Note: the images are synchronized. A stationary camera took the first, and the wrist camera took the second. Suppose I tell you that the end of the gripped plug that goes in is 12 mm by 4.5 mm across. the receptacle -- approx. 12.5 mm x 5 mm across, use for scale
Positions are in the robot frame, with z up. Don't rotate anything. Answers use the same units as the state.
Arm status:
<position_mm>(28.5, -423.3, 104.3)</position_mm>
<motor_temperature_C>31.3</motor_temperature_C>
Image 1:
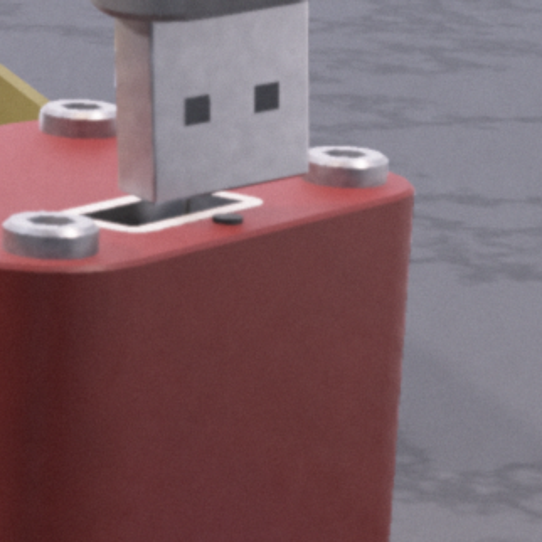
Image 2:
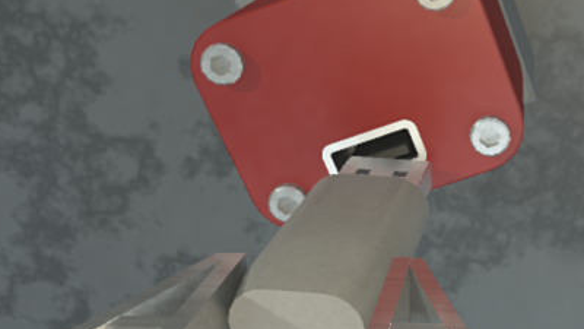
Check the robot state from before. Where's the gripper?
(28.5, -423.3, 104.3)
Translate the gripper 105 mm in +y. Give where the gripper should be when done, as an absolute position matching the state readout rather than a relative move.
(28.5, -318.3, 104.3)
